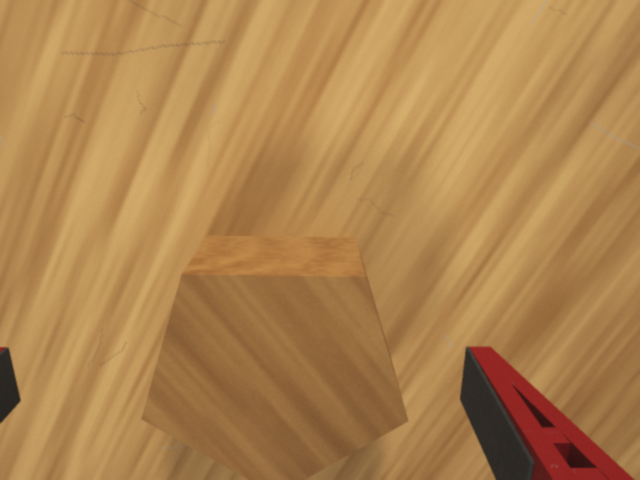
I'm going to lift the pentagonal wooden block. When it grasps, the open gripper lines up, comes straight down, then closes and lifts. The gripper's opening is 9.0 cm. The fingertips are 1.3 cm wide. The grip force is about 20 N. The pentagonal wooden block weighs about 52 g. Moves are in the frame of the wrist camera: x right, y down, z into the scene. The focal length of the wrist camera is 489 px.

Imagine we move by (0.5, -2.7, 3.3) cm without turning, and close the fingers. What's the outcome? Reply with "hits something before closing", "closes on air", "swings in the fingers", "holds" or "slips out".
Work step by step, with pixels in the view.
Open fingertips: (109, 239) and (443, 240)
Their height above the table: 0.7 cm
Way in: clear.
The fingers overlap it by 2.1 cm from their tips.
Width at the pads: 4.4 cm
Once gripped, the pads press on it about 20° from head-on.
Weight: about 52 g
Center of mass: (278, 352), 2.8 cm horizontally from the middle of where it's gripped
The pads can hold that.
Answer: holds

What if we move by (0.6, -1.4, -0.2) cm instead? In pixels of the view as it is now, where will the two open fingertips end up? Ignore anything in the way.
(40, 304) and (497, 304)

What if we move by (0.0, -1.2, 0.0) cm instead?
(15, 314) and (462, 313)

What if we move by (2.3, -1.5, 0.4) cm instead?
(136, 299) and (566, 299)

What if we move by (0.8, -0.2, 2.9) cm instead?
(116, 334) and (460, 333)

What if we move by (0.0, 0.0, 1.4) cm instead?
(53, 357) and (444, 356)

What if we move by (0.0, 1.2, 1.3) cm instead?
(50, 413) and (446, 411)
